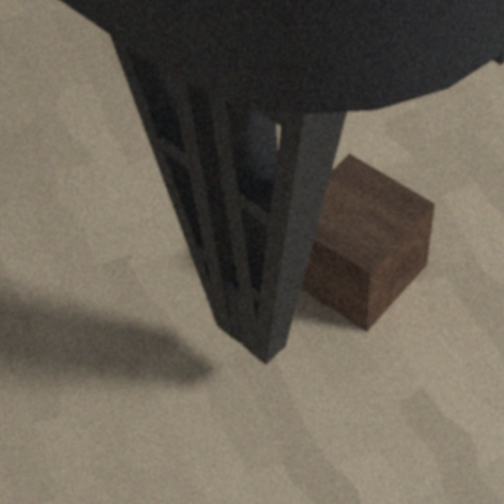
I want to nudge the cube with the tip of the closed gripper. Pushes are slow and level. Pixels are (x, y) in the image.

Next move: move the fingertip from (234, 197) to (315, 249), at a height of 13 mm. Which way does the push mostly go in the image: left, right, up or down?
right

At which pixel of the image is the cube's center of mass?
(357, 242)

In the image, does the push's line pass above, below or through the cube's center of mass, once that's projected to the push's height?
Below it

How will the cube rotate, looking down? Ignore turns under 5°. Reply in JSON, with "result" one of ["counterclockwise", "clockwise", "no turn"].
{"result": "counterclockwise"}
